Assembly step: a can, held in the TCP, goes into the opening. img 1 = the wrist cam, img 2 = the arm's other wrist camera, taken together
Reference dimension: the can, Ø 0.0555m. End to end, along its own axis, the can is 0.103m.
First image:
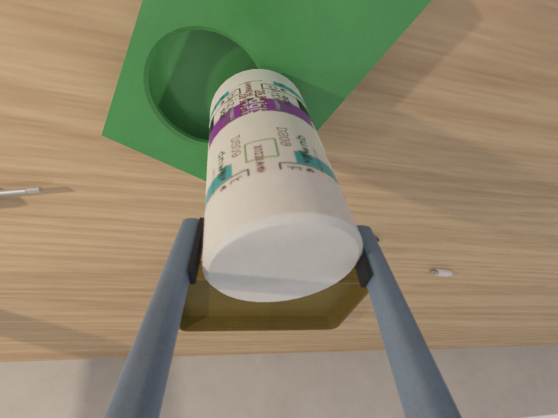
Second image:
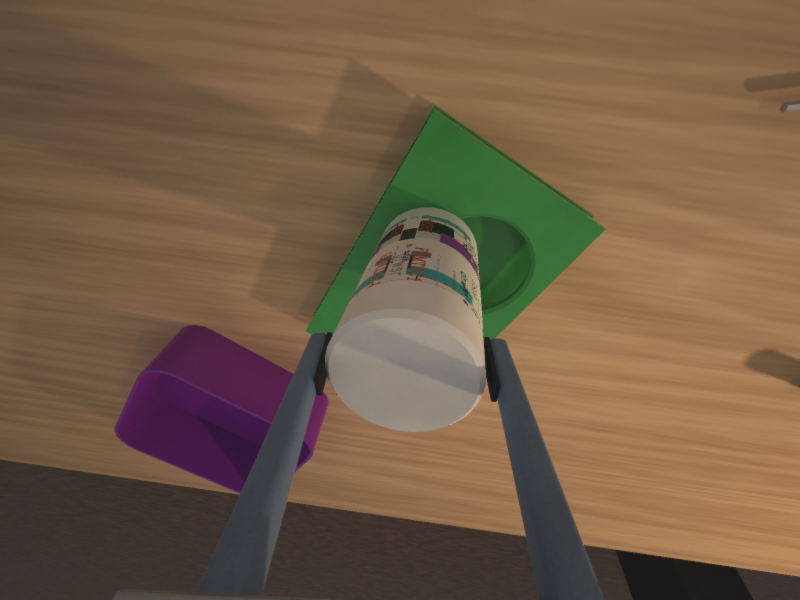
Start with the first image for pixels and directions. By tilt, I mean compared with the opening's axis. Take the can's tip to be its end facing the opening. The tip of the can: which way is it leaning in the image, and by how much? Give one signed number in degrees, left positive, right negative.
4°
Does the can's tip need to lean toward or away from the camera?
It needs to lean away from the camera.
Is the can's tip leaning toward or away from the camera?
It's leaning toward the camera.
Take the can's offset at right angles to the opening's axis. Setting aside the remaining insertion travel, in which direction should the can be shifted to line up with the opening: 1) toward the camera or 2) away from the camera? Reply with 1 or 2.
1
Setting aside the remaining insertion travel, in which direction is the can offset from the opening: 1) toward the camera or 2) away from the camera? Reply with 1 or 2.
2
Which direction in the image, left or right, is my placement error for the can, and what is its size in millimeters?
Right, 29.0 mm
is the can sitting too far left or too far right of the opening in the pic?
too far right
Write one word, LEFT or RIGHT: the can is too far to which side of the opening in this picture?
RIGHT
